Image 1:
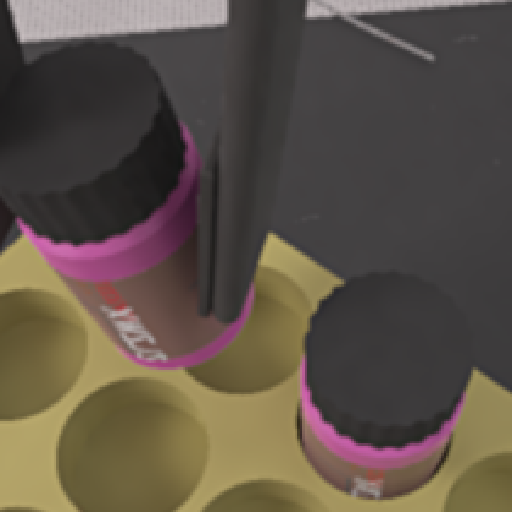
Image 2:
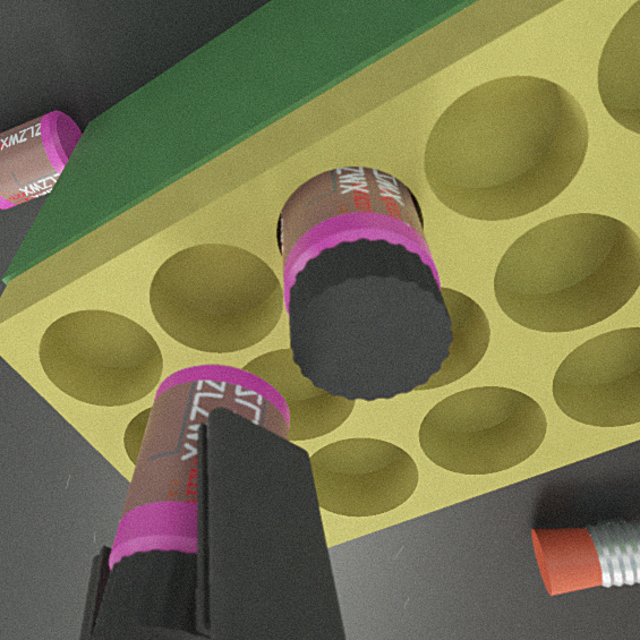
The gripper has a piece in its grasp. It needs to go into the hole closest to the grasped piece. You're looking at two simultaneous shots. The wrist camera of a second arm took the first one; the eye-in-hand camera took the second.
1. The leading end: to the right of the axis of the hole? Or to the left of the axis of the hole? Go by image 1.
Left

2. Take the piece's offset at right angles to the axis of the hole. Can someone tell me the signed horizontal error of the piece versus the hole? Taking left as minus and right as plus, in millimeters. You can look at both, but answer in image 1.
-11 mm

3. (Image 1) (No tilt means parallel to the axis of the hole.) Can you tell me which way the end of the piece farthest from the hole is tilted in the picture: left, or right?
Left

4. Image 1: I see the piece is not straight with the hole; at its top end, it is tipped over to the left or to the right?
It is tipped to the left.

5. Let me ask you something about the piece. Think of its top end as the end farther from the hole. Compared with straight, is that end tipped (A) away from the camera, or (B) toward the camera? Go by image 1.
A

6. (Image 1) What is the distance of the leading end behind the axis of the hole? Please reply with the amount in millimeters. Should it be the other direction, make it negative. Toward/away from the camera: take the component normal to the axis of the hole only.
-3

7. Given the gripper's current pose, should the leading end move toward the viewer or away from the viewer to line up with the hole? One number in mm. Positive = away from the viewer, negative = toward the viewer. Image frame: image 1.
3

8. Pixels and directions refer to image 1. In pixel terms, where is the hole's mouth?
(242, 326)

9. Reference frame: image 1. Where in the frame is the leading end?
(181, 305)

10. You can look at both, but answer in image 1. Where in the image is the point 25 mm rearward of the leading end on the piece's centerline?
(136, 229)

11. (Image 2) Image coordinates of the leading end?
(223, 403)

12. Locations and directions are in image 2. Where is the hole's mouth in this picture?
(215, 301)

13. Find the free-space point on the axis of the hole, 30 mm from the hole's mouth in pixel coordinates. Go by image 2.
(207, 389)

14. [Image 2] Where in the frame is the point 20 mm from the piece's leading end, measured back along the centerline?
(207, 484)

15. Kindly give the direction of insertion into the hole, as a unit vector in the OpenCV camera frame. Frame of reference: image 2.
[0.07, -0.52, 0.85]

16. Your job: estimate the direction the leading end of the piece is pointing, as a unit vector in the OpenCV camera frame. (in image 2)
[0.17, -0.63, 0.75]

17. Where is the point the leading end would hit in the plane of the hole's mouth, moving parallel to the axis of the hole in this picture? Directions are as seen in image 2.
(227, 338)

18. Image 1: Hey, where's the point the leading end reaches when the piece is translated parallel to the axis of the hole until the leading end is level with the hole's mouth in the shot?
(196, 352)
